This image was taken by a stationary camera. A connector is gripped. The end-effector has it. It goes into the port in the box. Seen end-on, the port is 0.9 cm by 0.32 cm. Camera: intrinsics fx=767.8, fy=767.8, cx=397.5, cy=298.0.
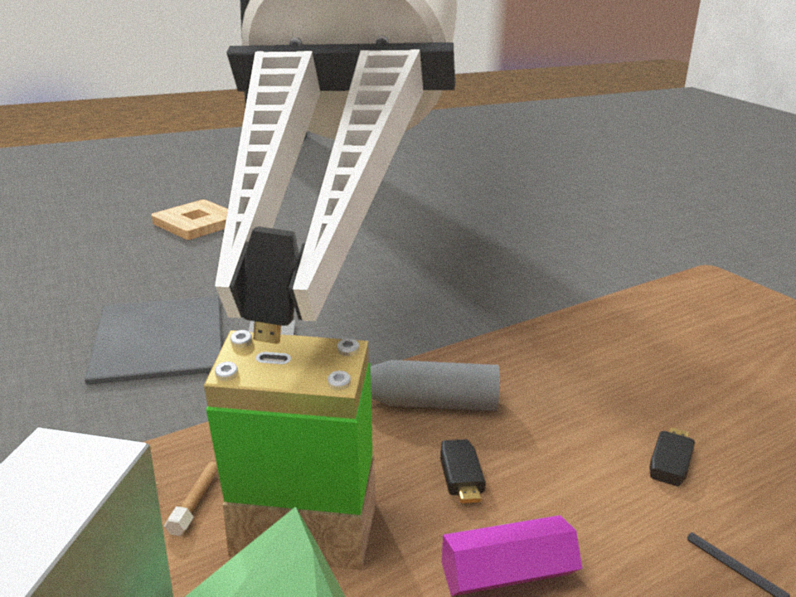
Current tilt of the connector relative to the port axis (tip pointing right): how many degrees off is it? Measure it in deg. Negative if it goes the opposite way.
-10
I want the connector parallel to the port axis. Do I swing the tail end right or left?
Left
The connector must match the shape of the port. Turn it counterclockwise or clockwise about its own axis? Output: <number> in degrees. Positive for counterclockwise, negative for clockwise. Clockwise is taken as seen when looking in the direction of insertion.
2
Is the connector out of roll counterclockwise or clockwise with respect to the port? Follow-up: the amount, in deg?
Clockwise, 2°
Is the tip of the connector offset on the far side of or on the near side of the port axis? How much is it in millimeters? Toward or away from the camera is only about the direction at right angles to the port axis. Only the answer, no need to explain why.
Near side, 2 mm
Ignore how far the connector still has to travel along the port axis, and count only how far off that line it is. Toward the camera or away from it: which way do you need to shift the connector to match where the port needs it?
Away
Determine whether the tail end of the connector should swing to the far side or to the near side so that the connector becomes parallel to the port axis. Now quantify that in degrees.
Near side, 15°
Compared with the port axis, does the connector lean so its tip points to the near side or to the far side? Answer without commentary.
Near side
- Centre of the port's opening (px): (273, 358)
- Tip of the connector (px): (266, 341)
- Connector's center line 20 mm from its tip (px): (270, 278)
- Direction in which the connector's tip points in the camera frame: [-0.12, 0.94, 0.33]
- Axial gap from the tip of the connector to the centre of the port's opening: 9 mm
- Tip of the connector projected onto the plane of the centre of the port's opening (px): (269, 363)
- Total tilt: 17°
